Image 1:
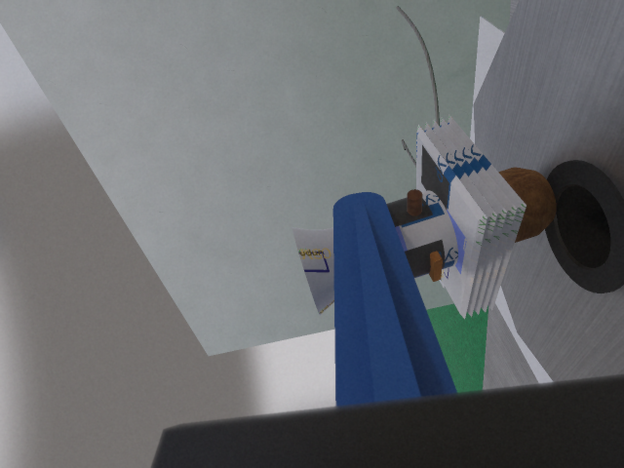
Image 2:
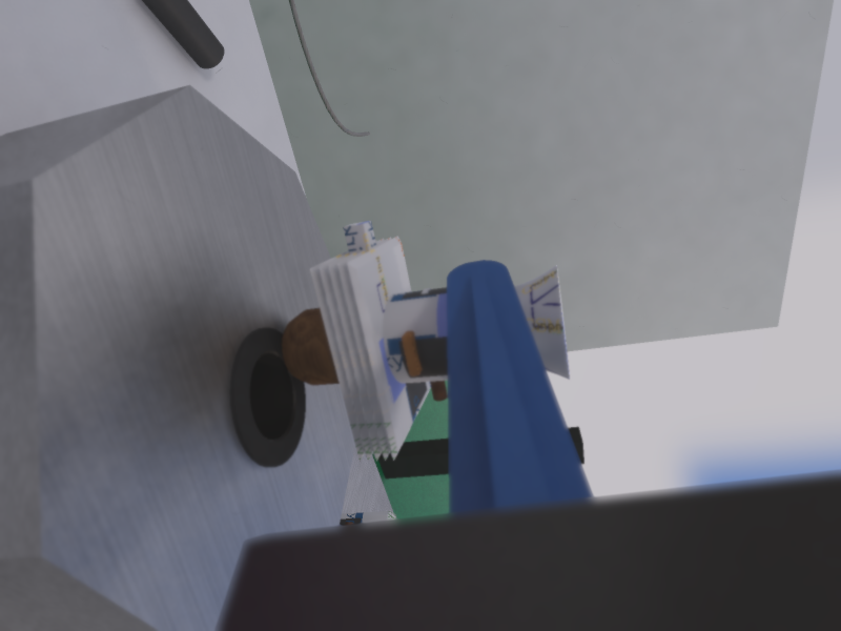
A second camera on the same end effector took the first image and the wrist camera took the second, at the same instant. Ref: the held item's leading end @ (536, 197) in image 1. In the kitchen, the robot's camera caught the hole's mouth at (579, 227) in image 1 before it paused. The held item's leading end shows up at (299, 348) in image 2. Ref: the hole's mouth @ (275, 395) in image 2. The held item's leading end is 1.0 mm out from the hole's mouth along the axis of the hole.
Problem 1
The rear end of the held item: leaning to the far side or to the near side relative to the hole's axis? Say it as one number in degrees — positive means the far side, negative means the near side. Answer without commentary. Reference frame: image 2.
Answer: -6
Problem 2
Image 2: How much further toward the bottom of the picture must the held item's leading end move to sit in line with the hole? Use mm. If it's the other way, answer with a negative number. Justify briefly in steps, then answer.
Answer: Leading end at (299, 348), hole at (275, 395)
Gap along the axis ≈ 1.0 mm
Pushed straight in, it lands at (296, 348)
Its miss has a component of 43.5 px toward the top of the picture
Scale that way ≈ 3.68 px/mm
Offset = 43.5 / 3.68 = 11.8 mm
So: +11.8
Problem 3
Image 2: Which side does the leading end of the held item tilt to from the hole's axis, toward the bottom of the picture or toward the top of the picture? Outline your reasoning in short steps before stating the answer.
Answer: Leading end at (299, 348)
50 mm back along its center line: (469, 331)
If it were straight, that would be at (471, 325)
The difference has a component of 6.5 px toward the bottom of the picture
At about 3.81 px/mm, that's 6.5 / 3.81 = 1.7 mm
Its rear end leans asin(1.7 / 50) = 2° that way, so its leading end points toward the top of the picture
So: Up
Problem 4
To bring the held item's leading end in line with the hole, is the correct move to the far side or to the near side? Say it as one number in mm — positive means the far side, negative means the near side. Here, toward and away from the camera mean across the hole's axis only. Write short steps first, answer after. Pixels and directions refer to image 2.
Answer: Image 2: leading end at (299, 348), hole at (275, 395)
Image 1: leading end at (536, 197), hole at (579, 227)
Let g be the gap along the axis, d the offset away from image 2's camera, and s the offset downward in image 2
s ≈ -11.8 mm
In image 2 it looks 7.6 mm out along the axis: 0.87 g + 0.48 d + 0.03 s = 7.6
In image 1 it looks -11.6 mm across the axis (down is positive): -0.98 d - 0.21 s = -11.6
Solving: g = 1.2 mm, d = 14.4 mm
So: -14.4
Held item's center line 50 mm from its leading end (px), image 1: (379, 247)
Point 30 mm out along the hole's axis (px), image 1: (465, 252)
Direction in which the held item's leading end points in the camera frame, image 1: [0.95, -0.30, 0.00]
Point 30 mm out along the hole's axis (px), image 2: (386, 382)
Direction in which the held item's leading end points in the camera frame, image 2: [-0.95, 0.11, 0.29]
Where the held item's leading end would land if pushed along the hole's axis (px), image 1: (540, 196)
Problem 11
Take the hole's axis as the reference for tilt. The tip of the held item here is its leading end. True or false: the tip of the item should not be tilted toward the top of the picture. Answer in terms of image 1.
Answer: True
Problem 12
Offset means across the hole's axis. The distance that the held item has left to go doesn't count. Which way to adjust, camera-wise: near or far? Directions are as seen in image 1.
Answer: Near.
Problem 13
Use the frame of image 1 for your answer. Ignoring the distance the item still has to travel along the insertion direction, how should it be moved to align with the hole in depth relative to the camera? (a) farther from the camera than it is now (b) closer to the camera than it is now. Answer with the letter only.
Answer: b
